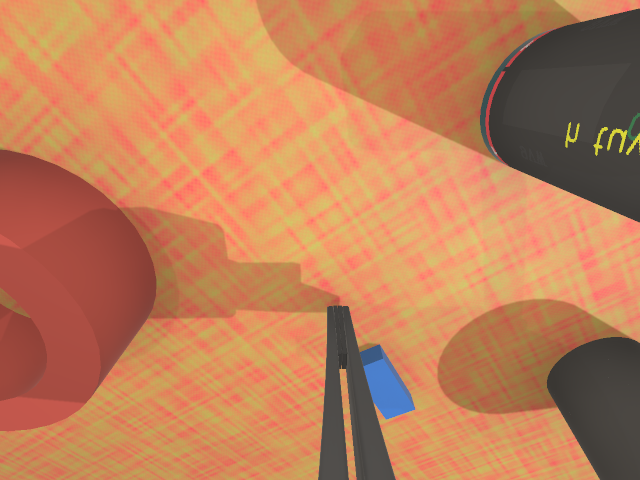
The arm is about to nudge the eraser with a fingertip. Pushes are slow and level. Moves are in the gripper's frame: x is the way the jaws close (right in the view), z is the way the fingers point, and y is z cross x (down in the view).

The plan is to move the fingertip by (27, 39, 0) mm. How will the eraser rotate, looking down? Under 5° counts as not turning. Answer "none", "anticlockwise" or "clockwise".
clockwise
